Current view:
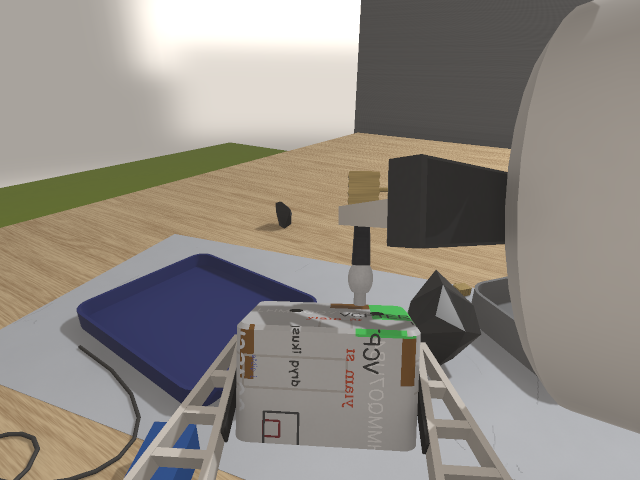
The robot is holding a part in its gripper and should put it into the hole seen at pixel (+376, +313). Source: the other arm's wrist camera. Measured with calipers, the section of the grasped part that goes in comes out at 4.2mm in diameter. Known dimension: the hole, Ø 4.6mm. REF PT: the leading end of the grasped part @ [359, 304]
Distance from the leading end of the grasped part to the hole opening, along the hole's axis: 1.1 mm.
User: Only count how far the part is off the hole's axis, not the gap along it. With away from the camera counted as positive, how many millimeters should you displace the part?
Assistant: -7 mm

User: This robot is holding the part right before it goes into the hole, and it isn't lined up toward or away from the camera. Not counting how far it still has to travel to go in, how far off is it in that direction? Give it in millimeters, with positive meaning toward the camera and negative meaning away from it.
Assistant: -7 mm

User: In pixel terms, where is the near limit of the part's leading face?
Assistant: [359, 305]

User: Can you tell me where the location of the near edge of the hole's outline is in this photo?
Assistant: [377, 315]

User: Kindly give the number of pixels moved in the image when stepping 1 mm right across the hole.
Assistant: 3.1

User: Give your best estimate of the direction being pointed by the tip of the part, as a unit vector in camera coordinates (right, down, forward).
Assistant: [-0.03, 1.00, 0.06]

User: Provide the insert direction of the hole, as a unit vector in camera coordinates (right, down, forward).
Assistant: [-0.03, 1.00, 0.06]

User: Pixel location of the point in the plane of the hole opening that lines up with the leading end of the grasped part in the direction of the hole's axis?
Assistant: [359, 307]

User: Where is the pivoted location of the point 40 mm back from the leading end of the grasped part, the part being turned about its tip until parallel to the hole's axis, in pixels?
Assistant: [363, 188]

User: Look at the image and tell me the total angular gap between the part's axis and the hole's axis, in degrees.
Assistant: 0 degrees
